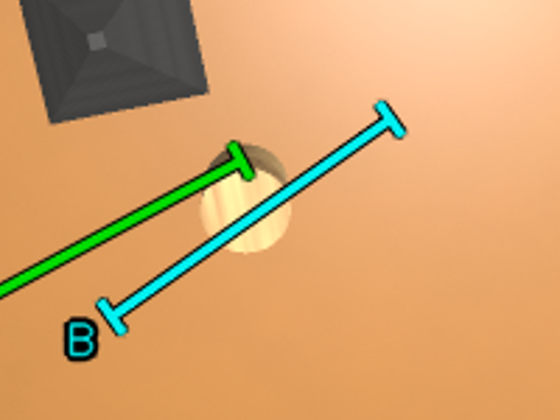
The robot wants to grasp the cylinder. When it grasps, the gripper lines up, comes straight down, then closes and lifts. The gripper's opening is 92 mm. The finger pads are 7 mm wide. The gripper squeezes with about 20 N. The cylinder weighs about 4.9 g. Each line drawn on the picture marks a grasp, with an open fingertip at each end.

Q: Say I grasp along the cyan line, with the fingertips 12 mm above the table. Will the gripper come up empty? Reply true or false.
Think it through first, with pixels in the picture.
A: Open fingertips: (111, 316) and (390, 119)
Way in: clear.
The fingers overlap it by 8 mm from their tips.
Width at the pads: 22 mm
Once gripped, the pads press on it head-on.
Weight: about 4.9 g
Center of mass: (245, 197), 5 mm horizontally from the middle of where it's gripped
The pads can hold that.
Answer: false
